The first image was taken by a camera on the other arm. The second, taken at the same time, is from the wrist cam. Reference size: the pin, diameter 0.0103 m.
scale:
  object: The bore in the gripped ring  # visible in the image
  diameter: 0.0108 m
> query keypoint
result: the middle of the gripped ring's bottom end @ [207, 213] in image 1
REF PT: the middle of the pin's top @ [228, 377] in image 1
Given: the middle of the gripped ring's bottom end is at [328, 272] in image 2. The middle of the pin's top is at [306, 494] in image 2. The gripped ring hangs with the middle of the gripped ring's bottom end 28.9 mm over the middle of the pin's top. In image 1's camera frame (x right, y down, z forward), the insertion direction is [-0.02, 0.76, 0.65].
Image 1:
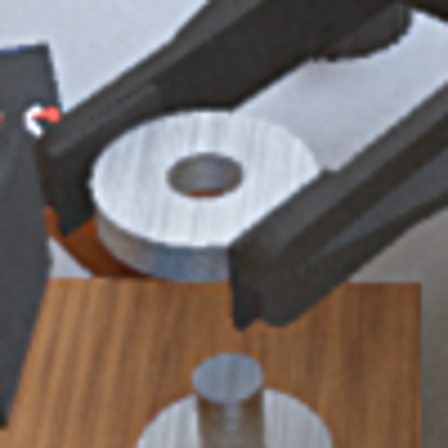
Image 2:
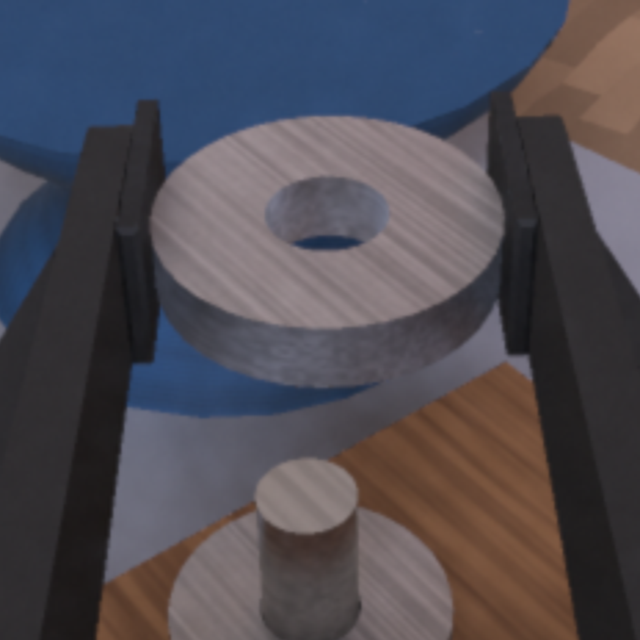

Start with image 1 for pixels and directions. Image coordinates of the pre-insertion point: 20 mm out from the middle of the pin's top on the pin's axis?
[220, 274]
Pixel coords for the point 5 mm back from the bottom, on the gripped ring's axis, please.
[205, 184]
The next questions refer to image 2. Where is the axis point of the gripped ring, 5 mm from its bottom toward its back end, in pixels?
[327, 226]
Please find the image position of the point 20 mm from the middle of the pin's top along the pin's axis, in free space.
[300, 341]
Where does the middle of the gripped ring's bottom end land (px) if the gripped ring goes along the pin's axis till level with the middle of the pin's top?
[333, 503]
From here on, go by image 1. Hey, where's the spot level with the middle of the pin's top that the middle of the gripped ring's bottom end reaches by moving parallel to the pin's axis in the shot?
[220, 365]
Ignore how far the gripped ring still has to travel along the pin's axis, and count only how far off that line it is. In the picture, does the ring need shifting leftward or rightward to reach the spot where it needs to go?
It needs shifting rightward.
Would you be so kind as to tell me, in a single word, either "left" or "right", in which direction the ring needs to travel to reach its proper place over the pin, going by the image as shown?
right
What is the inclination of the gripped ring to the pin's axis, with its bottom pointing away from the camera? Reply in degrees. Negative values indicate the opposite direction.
-1
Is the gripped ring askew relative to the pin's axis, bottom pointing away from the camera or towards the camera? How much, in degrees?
Towards, 1°
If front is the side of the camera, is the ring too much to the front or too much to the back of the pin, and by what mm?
Too much to the back, 2.8 mm.
